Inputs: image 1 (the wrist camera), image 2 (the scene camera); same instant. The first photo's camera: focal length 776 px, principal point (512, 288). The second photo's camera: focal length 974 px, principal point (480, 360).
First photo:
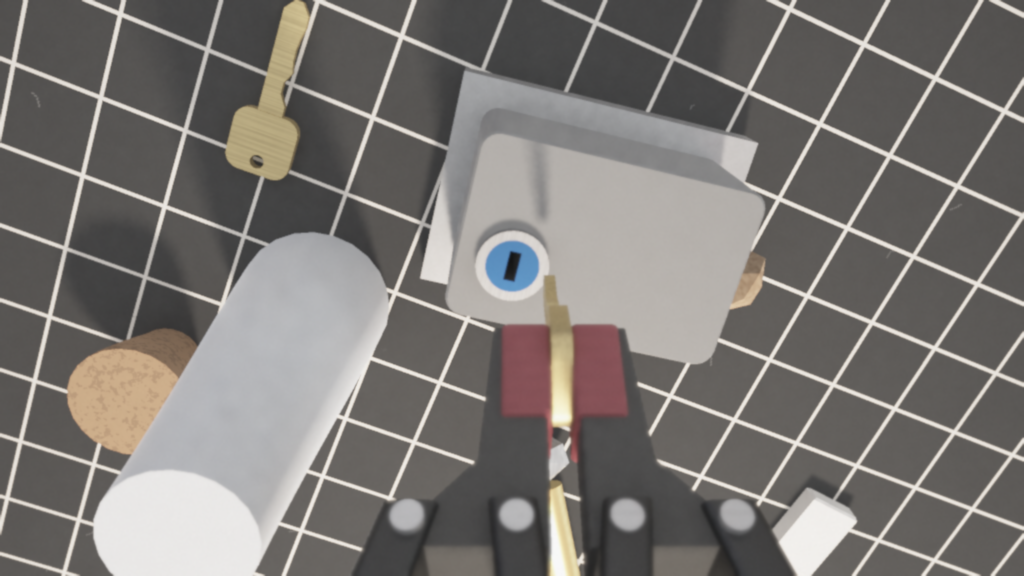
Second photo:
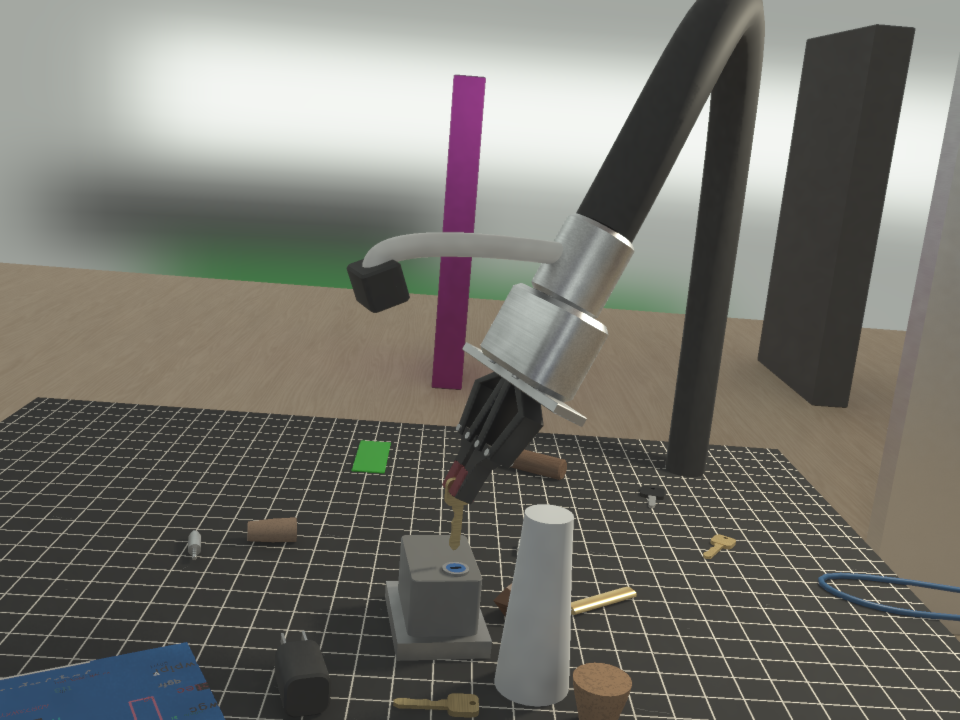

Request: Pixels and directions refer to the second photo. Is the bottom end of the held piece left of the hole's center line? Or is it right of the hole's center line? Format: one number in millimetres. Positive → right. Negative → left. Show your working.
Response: Tip at (453, 549), hole at (455, 567)
Gap along the axis ≈ 9.1 mm
Pushed straight in, it lands at (452, 562)
Its miss has a component of 3.5 px left
Scale that way ≈ 1.55 px/mm
Offset = 3.5 / 1.55 = 2.3 mm
So: -2.3
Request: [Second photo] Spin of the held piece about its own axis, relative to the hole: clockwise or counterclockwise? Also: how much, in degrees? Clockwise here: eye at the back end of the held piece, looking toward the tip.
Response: counterclockwise, 14 degrees
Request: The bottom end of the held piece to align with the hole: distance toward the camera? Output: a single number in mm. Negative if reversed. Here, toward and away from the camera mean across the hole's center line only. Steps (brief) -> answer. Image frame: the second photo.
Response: The second photo: tip at (453, 549), hole at (455, 567)
The first photo: tip at (548, 283), hole at (512, 266)
Let g be the gap along the axis, d the offset away from the second photo's camera, and s the offset to the right in the second photo
s ≈ -2.3 mm
In the second photo it looks 11.6 mm out along the axis: 0.9 g + 0.44 d = 11.6
In the first photo it looks 7.8 mm across the axis (right is positive): 0.88 d - 0.48 s = 7.8
Solving: g = 9.2 mm, d = 7.6 mm
So: 7.6
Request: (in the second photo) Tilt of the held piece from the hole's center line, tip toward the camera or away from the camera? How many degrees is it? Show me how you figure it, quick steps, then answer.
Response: If it were straight, the held piece would be seen about 65° from end-on
It's seen about 64° from end-on
Its back end leans 65 - 64 = 1° toward the camera, so its tip points away from the camera
So: away, 1 degree
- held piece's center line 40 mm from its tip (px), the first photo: (558, 362)
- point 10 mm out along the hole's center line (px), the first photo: (513, 281)
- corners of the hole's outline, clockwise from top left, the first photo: (510, 250), (521, 253), (514, 281), (502, 279)
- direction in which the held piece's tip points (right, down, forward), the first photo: [0.00, -0.35, 0.94]
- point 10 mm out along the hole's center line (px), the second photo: (456, 553)
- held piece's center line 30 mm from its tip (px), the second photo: (457, 506)
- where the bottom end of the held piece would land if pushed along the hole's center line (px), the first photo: (545, 270)
